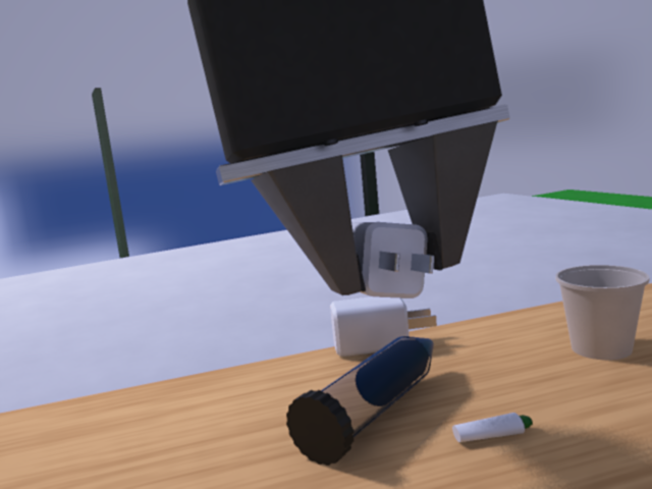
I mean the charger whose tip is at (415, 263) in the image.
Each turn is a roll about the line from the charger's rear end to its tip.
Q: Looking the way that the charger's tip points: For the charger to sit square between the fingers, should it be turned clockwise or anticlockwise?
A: clockwise
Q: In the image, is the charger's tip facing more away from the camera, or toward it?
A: toward
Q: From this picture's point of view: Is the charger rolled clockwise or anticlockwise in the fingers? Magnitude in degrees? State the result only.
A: clockwise, 18 deg
